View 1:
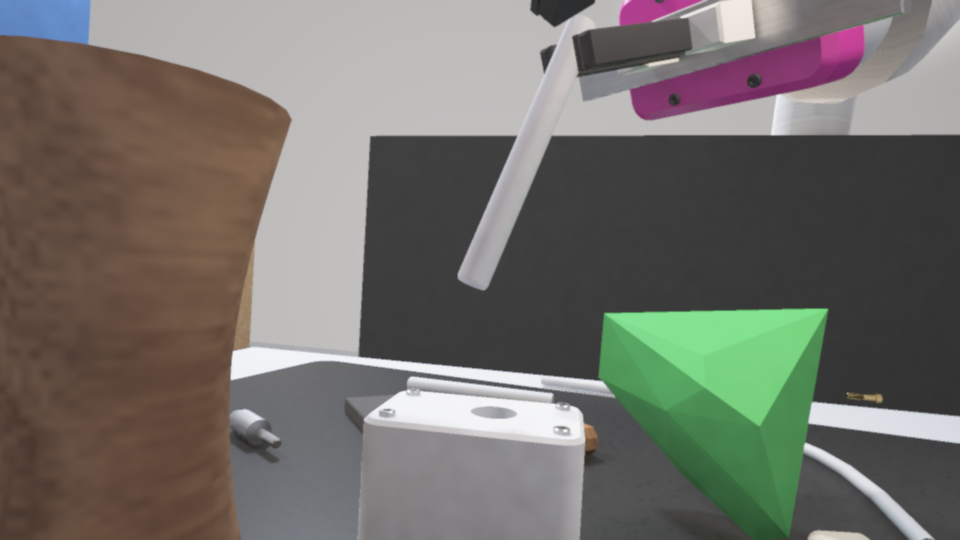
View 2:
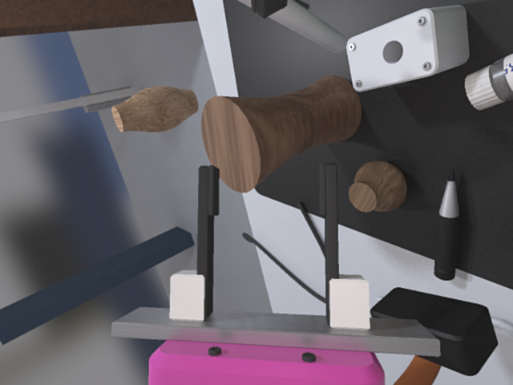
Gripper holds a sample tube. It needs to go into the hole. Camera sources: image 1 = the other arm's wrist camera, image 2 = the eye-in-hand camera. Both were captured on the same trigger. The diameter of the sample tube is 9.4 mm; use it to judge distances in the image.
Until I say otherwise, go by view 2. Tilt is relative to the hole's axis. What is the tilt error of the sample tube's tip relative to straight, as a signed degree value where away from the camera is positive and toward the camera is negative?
+16.6°

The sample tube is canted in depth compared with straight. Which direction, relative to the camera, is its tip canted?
Away from the camera

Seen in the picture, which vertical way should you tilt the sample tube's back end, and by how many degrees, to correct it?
Down, 14.9°

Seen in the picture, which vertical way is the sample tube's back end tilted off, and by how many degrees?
Up, 14.9°

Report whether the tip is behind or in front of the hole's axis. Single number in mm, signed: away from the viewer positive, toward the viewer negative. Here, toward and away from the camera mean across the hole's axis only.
+11
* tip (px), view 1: (471,284)
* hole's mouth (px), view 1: (494,412)
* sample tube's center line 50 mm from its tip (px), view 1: (535,133)
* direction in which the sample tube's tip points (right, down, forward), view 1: [-0.39, 0.91, -0.17]
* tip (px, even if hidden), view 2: (339,44)
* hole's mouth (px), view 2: (392,52)
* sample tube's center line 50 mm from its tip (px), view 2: (293,16)
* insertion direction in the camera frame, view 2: [0.76, -0.36, 0.53]
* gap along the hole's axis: 33 mm
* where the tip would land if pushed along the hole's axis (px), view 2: (374,37)
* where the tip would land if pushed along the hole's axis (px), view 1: (465,399)

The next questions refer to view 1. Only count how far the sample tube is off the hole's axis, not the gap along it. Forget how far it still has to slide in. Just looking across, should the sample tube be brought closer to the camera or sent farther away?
closer

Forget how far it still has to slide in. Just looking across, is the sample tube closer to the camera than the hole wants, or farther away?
farther away
